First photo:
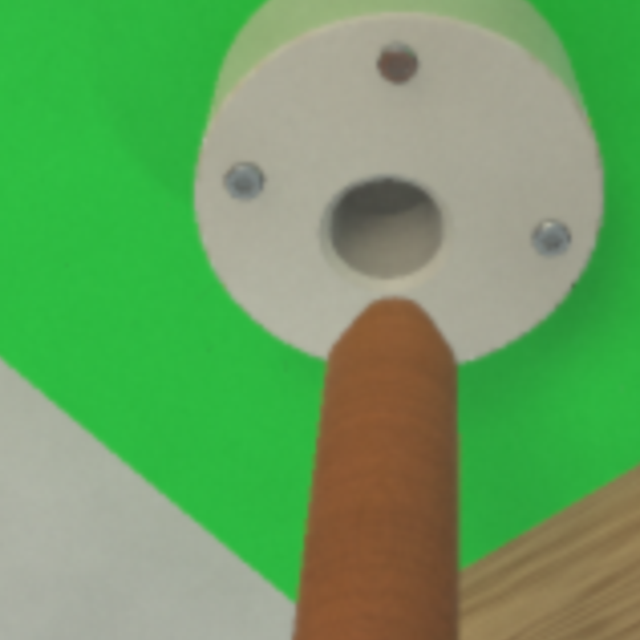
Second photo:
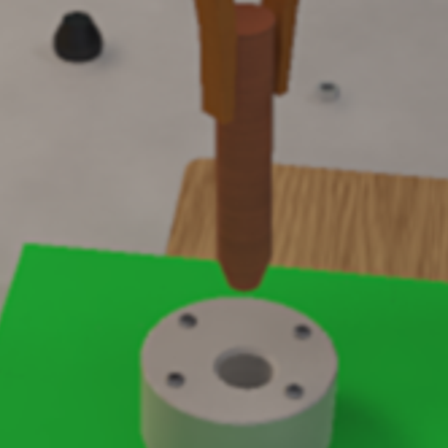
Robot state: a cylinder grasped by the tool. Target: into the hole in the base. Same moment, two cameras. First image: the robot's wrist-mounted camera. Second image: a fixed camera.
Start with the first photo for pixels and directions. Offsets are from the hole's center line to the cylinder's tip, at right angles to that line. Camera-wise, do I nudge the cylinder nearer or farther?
farther
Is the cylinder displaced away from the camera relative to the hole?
No
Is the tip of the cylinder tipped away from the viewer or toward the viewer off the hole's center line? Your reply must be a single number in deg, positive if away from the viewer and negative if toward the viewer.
1
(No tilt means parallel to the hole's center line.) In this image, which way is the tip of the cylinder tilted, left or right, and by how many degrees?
Right, 3 degrees
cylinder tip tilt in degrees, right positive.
3
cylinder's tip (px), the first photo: x=394, y=330
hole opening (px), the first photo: x=386, y=234
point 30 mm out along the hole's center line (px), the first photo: x=388, y=338
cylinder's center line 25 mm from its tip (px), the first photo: x=388, y=438
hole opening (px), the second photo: x=246, y=367
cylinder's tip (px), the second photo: x=244, y=281
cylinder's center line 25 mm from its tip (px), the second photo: x=244, y=217
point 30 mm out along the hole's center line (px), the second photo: x=249, y=295
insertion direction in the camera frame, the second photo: [-0.02, 0.73, 0.68]
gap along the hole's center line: 33.2 mm
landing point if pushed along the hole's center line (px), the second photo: x=240, y=361
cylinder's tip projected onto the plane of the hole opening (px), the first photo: x=391, y=215
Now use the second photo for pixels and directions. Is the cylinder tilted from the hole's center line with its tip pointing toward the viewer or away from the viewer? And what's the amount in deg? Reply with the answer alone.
away, 1 degree
